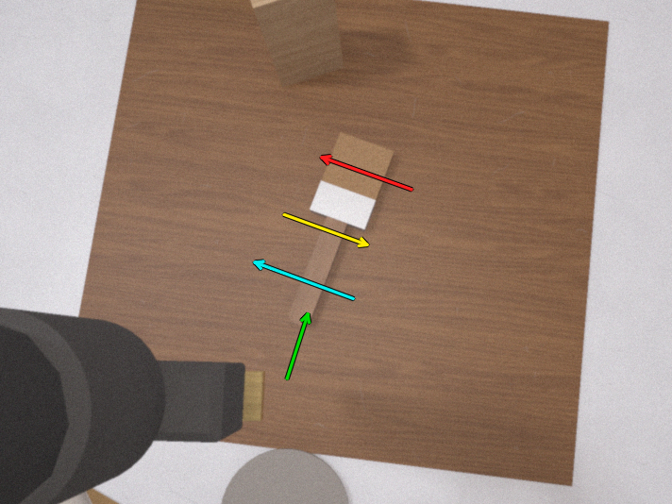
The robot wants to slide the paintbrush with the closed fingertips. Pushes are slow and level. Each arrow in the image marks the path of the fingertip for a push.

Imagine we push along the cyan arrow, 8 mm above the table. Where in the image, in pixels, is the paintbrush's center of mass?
[339, 215]

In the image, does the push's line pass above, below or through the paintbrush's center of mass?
Below it

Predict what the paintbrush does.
It slides, and turns clockwise by about 40° (seen from above).
